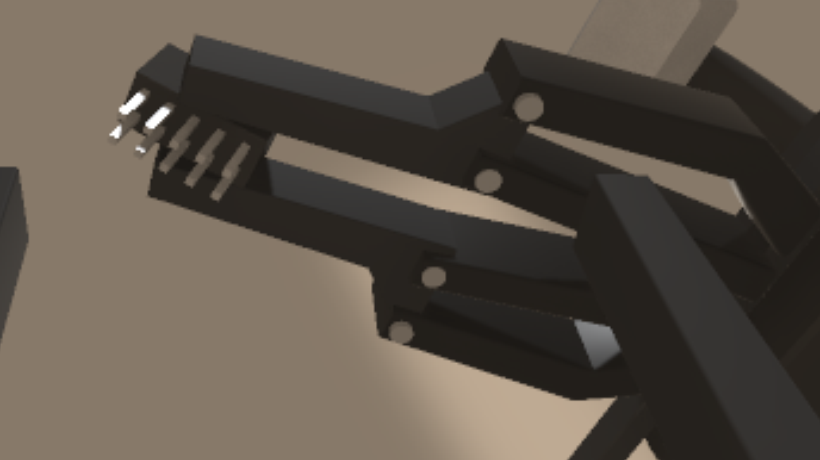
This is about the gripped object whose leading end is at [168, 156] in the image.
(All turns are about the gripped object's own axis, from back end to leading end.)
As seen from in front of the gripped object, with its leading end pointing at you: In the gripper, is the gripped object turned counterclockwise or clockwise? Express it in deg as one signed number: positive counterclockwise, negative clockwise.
-5
